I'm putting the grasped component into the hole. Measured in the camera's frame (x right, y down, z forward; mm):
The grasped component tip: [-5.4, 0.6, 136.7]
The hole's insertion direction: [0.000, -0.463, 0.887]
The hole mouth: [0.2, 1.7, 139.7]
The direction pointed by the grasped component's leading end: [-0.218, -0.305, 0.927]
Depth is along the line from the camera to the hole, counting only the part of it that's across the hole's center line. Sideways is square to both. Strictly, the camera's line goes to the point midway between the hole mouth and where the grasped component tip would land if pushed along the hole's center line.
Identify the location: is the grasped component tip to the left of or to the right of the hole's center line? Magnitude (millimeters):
Left, 5.7 mm
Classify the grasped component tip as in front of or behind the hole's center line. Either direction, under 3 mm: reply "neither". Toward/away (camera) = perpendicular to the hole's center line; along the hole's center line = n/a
neither
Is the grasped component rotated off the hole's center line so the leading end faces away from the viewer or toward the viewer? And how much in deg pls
Away, 10°
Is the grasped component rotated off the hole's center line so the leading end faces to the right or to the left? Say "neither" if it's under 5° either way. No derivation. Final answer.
Left
